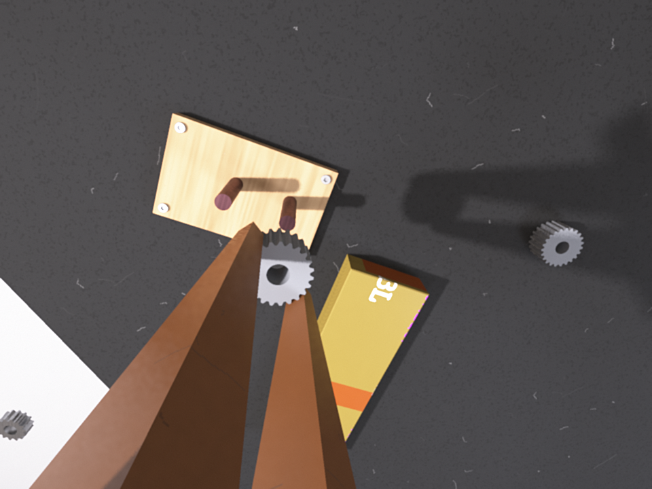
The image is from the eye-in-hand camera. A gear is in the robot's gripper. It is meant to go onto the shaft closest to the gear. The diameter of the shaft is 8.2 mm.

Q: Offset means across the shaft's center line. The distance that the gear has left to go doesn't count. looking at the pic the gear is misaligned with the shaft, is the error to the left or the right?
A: to the left
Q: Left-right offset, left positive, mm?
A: 2 mm
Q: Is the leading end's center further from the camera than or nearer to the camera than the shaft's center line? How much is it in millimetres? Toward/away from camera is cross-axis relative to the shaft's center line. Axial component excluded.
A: 0 mm
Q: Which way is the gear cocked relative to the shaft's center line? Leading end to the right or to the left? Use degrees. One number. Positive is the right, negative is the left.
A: -5
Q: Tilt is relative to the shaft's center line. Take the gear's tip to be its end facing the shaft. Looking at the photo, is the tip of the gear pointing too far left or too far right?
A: It's pointing too far left.
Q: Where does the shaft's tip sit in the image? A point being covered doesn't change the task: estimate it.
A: (287, 223)
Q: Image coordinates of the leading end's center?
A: (277, 258)
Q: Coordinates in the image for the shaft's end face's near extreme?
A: (288, 215)
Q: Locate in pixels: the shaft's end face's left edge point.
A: (278, 222)
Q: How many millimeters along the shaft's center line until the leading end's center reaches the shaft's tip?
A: 41 mm
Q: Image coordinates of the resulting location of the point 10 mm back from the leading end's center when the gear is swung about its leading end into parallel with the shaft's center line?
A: (275, 270)
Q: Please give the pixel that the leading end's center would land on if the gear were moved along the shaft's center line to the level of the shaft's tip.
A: (282, 223)
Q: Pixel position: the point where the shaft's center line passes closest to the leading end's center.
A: (282, 258)
